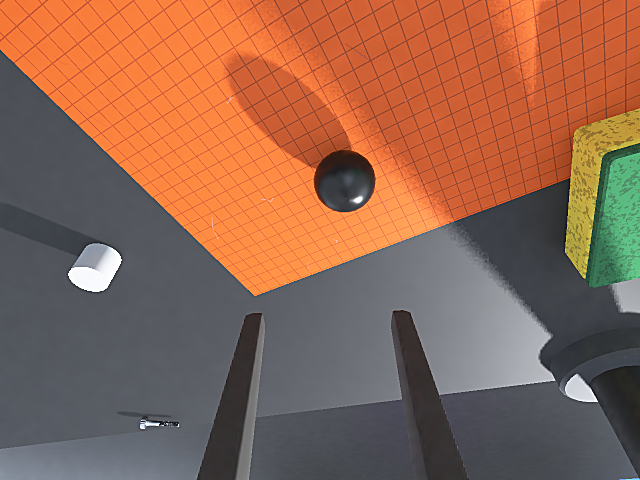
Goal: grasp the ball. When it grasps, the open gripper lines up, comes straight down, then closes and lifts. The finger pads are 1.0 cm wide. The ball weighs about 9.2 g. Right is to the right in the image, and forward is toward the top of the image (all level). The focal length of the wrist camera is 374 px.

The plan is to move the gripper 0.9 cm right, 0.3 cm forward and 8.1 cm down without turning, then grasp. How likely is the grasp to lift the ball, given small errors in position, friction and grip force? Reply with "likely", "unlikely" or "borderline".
borderline

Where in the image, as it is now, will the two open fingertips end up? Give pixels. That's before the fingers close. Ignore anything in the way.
(299, 177) and (385, 175)

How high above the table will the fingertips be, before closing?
1.9 cm

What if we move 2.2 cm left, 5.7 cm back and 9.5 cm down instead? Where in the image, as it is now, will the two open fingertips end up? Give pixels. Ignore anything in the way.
(254, 248) and (321, 247)

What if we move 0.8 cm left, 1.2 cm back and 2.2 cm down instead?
(252, 291) and (358, 289)

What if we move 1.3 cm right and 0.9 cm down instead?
(305, 298) and (426, 296)

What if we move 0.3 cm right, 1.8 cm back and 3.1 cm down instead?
(283, 285) and (382, 283)

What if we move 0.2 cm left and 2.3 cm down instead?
(265, 269) and (377, 266)

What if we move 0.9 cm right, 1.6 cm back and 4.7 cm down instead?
(299, 255) and (392, 253)

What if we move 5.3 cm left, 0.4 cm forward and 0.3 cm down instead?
(101, 306) and (229, 304)

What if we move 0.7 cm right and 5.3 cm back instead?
(292, 394) and (391, 392)
